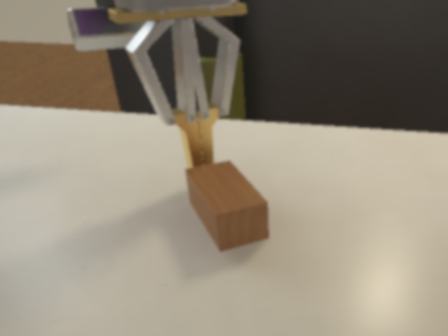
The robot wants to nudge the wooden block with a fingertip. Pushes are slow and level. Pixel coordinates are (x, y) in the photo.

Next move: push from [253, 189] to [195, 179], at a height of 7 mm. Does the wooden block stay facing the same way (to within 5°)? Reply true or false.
false

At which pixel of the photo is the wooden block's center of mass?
[225, 202]

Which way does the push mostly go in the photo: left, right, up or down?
left
